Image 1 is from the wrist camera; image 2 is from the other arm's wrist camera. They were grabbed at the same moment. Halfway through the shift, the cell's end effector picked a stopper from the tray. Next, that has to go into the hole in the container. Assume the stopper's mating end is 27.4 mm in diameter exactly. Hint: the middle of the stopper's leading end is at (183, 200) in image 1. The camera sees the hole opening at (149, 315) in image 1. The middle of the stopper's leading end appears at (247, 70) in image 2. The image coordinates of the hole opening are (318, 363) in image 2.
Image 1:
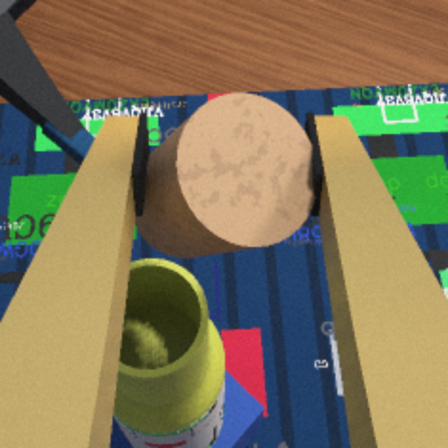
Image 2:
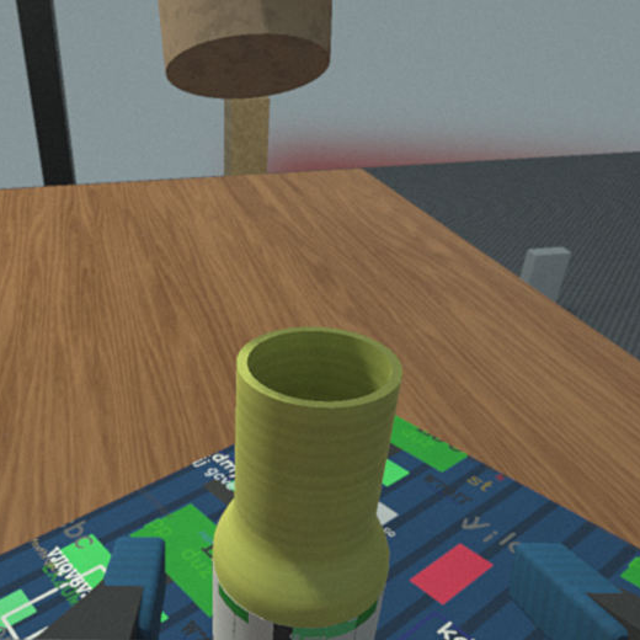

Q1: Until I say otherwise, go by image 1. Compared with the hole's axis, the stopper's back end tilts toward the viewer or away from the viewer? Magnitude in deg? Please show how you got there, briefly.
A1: Bottom at (183, 200)
30 mm back along its center line: (238, 173)
If it were straight, that would be at (177, 134)
The difference has a component of 40.5 px toward the viewer
At about 4.63 px/mm, that's 40.5 / 4.63 = 8.7 mm
Its back end leans asin(8.7 / 30) = 17° that way, so its bottom points away from the viewer
So: Toward, 17°
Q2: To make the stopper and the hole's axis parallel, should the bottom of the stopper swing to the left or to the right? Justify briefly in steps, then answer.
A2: Bottom at (183, 200)
30 mm back along its center line: (238, 173)
If it were straight, that would be at (177, 134)
The difference has a component of 53.1 px to the right
At about 5.18 px/mm, that's 53.1 / 5.18 = 10.3 mm
Its back end leans asin(10.3 / 30) = 20° that way, so its bottom points to the left
So: Right
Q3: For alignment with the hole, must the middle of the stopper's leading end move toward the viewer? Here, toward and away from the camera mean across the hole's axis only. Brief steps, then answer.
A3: Image 1: bottom at (183, 200), hole at (149, 315)
Image 2: bottom at (247, 70), hole at (318, 363)
Let g be the gap along the axis, d the offset away from image 1's camera, and s the offset to the right in image 1
s ≈ 12.8 mm
In image 1 it looks 21.9 mm out along the axis: 0.3 g + 0.95 d - 0.09 s = 21.9
In image 2 it looks 44.3 mm out along the axis: 0.88 g - 0.4 d + 0.27 s = 44.3
Solving: g = 50.2 mm, d = 8.4 mm
So: Yes
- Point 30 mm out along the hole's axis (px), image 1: (140, 278)
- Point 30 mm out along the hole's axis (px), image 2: (334, 208)
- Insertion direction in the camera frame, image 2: [0.01, 0.80, 0.59]
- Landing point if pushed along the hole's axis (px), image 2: (241, 356)
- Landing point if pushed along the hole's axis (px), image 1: (190, 276)
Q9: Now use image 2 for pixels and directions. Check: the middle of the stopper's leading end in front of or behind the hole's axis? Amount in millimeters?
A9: Behind, 1.1 mm
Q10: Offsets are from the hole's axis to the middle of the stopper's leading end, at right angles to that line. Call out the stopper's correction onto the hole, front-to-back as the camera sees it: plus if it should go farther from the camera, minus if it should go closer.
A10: -1.1 mm
